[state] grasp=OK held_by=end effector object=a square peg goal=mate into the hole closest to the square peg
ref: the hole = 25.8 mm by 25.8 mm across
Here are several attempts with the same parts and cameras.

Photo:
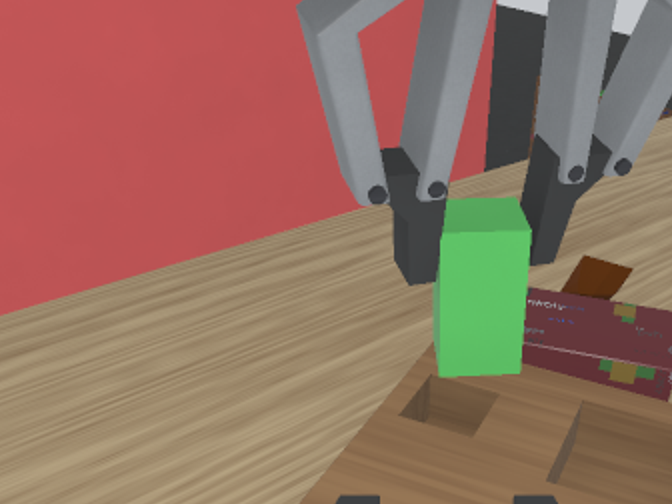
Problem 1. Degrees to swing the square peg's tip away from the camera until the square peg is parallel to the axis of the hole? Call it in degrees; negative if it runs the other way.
+1
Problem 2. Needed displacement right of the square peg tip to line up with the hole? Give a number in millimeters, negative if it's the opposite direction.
-6.7
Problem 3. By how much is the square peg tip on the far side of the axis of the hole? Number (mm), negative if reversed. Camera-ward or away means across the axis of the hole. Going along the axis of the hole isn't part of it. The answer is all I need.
-2.1
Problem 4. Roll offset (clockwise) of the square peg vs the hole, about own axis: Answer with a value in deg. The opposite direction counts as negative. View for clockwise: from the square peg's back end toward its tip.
-28
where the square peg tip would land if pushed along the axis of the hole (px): (470, 409)

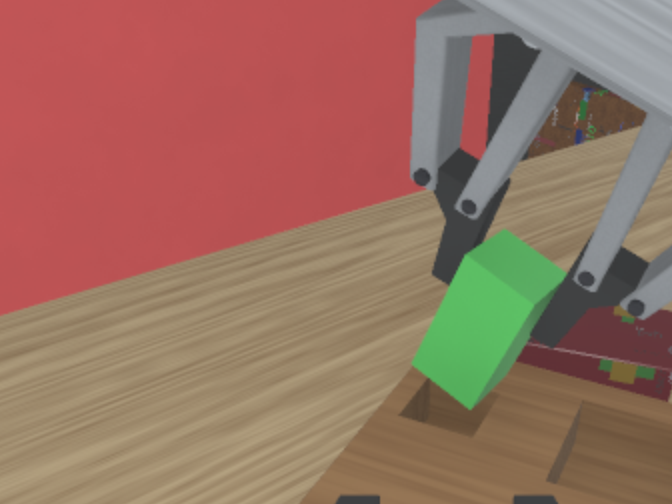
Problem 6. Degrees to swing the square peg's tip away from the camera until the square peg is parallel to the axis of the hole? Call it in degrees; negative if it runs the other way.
-8
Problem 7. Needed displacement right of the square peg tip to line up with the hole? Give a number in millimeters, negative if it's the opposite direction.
-2.3
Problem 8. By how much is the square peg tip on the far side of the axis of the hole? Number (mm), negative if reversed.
+5.9
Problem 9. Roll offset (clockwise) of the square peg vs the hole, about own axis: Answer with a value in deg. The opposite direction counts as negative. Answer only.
+9
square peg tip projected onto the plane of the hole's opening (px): (458, 394)

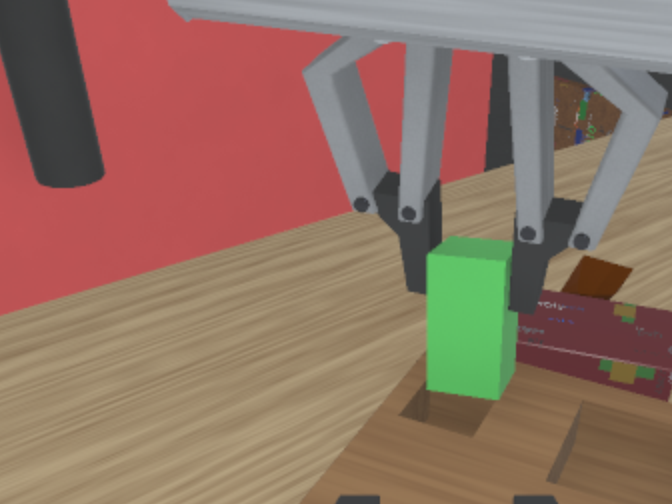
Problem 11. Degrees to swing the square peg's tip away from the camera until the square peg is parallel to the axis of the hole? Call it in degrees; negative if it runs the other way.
+11
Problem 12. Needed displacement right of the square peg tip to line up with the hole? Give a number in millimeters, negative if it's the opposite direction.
-6.6
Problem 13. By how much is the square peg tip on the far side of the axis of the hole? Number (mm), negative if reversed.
+9.8
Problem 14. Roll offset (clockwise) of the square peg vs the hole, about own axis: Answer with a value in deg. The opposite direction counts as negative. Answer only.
-6
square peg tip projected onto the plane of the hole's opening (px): (471, 388)

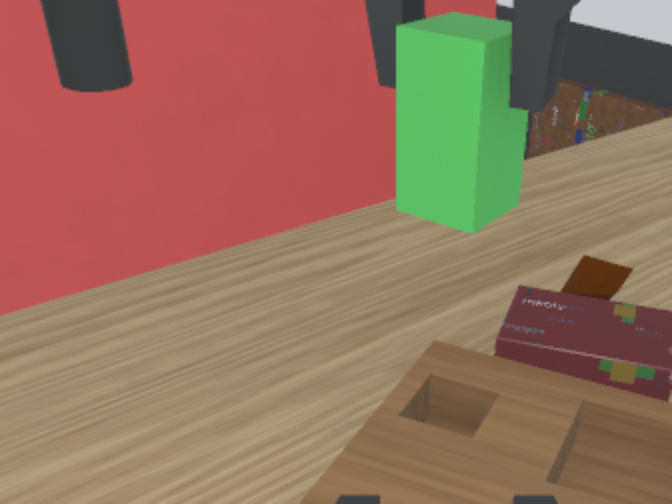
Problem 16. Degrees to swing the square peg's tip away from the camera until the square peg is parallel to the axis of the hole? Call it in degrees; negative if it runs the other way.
0
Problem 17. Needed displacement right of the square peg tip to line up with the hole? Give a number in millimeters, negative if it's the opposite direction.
+0.9
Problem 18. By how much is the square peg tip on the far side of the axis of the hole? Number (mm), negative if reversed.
-2.2
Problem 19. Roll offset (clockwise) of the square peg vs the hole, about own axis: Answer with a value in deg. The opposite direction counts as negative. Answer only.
+11
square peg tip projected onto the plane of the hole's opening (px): (447, 408)

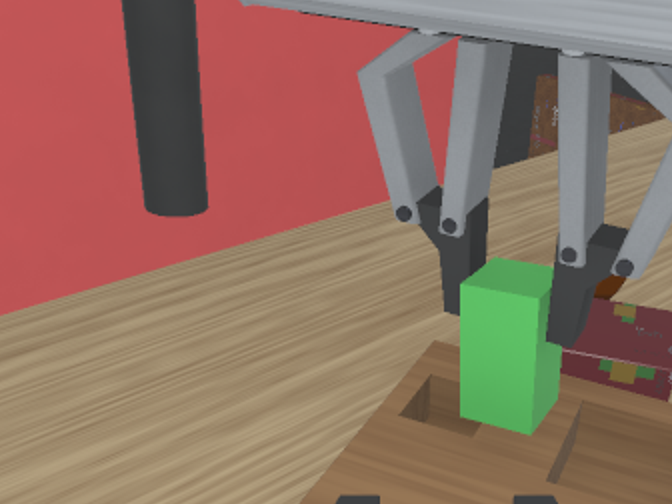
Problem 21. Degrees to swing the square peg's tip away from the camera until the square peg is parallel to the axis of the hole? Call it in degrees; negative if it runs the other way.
+6
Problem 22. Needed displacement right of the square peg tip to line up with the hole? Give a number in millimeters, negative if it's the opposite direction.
-19.6
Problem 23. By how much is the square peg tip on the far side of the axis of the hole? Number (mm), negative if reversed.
-1.6
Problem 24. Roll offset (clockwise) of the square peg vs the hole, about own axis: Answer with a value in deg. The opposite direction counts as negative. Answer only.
+4
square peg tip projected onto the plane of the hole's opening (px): (509, 412)

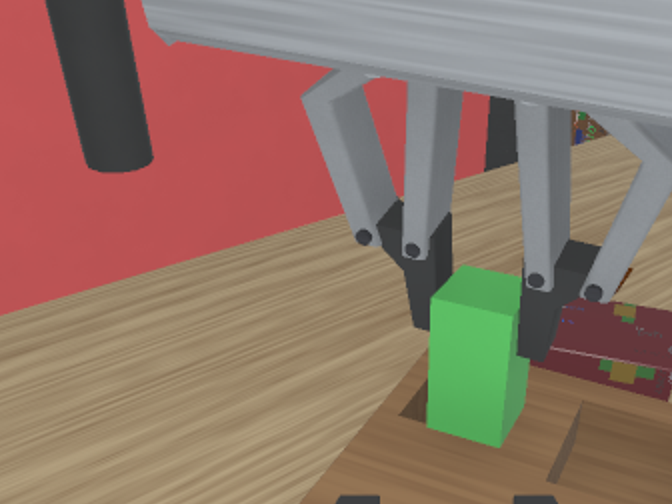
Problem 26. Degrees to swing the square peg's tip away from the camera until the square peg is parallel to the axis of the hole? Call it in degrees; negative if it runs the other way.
+2
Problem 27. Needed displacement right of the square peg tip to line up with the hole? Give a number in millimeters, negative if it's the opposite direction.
-8.8
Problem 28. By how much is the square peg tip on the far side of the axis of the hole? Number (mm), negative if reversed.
-7.3
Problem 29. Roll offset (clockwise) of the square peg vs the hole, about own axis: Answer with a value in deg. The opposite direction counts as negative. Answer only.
0
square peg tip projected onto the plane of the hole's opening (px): (476, 420)

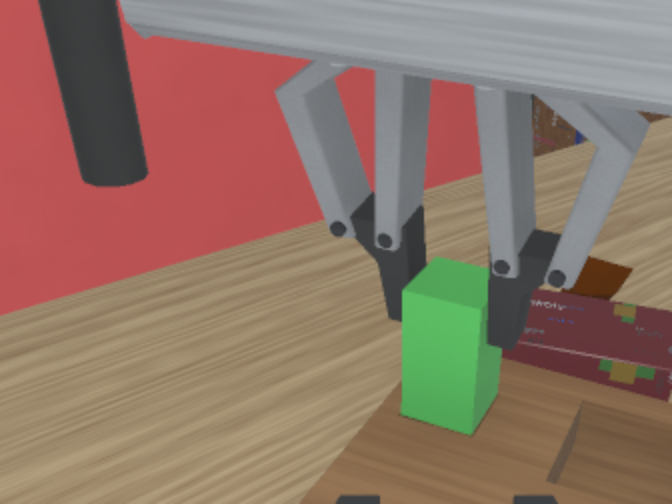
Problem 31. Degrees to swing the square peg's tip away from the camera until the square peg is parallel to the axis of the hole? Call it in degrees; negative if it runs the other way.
0
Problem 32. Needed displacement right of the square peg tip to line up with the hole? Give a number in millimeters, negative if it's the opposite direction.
0.0
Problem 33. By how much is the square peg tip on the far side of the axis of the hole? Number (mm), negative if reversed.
0.0
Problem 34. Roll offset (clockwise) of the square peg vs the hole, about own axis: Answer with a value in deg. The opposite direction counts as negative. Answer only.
0
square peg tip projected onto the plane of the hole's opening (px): (450, 404)

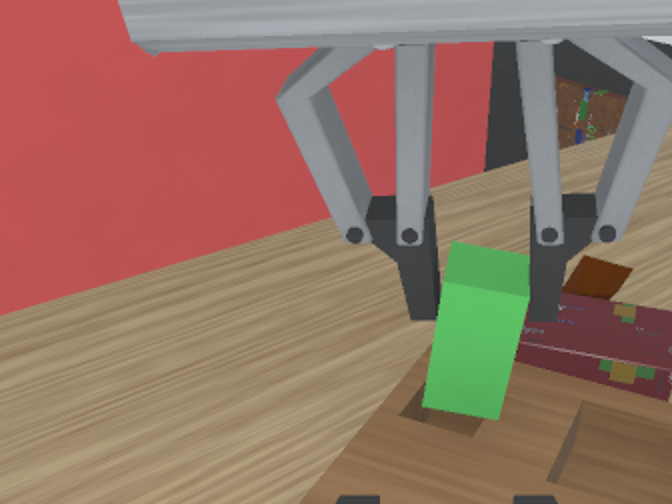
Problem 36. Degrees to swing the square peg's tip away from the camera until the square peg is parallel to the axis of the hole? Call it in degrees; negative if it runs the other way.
-2
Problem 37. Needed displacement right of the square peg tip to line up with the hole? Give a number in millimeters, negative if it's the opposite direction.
-3.9
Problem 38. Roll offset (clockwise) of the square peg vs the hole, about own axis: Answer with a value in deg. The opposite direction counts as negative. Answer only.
-17
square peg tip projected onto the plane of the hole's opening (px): (462, 405)
